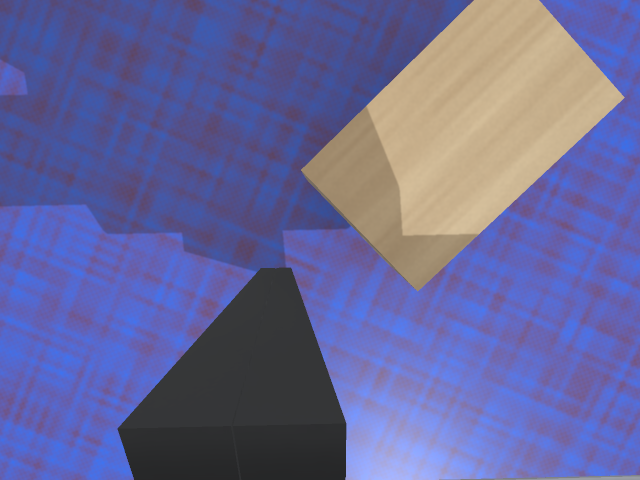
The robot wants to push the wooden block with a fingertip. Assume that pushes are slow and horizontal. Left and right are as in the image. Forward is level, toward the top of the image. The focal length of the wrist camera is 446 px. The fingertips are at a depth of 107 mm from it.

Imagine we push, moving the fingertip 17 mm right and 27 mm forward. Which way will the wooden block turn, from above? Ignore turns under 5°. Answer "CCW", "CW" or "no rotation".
CW

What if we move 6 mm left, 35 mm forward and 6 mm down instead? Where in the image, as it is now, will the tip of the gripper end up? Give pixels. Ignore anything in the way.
(256, 146)

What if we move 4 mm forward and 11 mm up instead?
(273, 281)

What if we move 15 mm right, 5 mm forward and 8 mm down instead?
(337, 267)

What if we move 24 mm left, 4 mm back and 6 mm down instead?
(186, 299)
